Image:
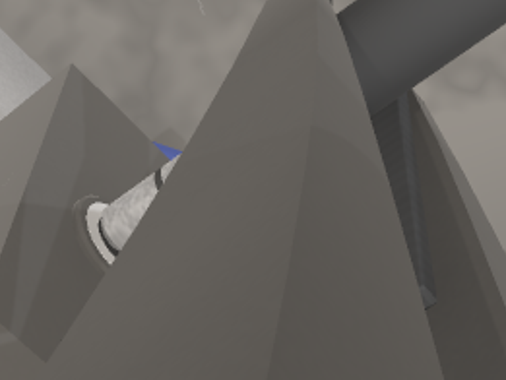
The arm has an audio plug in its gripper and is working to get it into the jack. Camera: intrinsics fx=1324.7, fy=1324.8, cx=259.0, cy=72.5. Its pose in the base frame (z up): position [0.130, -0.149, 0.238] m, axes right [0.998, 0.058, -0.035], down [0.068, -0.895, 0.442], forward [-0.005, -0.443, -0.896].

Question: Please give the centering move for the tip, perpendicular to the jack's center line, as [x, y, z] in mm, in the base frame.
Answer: [0.6, -0.7, -0.1]

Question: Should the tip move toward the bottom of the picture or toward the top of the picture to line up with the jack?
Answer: down

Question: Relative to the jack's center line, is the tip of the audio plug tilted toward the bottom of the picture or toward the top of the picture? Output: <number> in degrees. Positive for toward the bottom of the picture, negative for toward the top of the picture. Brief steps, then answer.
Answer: Tip at (114, 235)
30 mm back along its center line: (318, 90)
If it were straight, that would be at (314, 85)
The difference has a component of 6.3 px toward the bottom of the picture
At about 9.26 px/mm, that's 6.3 / 9.26 = 0.7 mm
Its back end leans asin(0.7 / 30) = 1° that way, so its tip points toward the top of the picture
So: -1

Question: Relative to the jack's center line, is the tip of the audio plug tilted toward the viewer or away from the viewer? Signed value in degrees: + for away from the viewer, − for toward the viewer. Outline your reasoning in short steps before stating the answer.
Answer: If it were straight, the audio plug would be seen about 63° from end-on
It's seen about 63° from end-on
Its back end leans 63 - 63 = 0°
So: 0

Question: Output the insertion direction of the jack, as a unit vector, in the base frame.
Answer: [-0.72, -0.70, 0.00]

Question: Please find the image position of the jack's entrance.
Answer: (118, 241)

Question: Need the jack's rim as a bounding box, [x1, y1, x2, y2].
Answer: [98, 216, 139, 266]

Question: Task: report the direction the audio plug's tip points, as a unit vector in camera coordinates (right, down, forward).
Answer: [-0.77, 0.56, 0.31]

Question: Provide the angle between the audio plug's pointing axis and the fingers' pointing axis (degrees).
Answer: 90°

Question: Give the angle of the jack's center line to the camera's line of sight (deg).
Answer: 63°

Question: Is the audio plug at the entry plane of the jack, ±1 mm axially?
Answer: yes

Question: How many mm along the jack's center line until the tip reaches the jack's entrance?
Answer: 0.2 mm

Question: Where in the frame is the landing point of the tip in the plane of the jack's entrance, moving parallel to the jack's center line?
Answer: (113, 236)

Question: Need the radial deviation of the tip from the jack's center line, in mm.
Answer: 0.9 mm
